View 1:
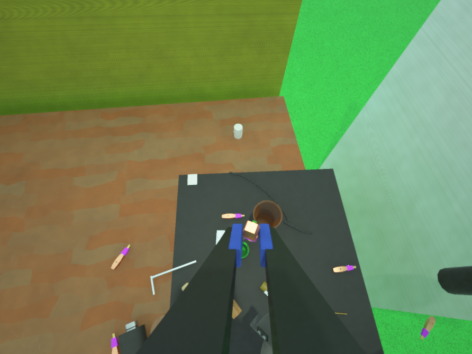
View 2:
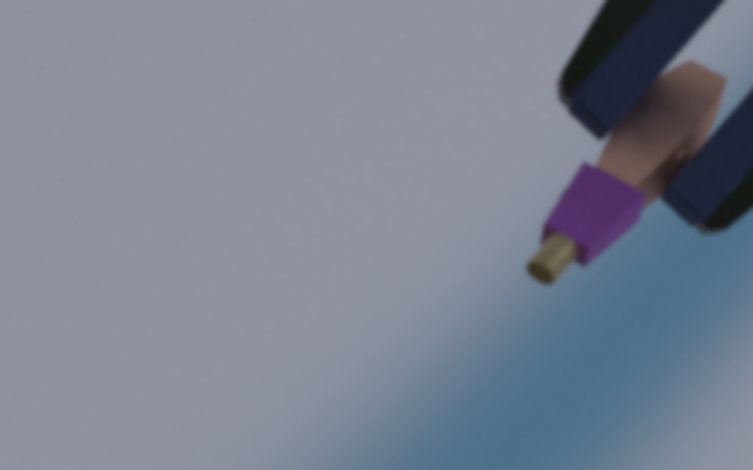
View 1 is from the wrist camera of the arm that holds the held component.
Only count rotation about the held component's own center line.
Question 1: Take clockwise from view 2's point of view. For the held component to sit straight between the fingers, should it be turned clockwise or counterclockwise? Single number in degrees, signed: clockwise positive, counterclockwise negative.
21
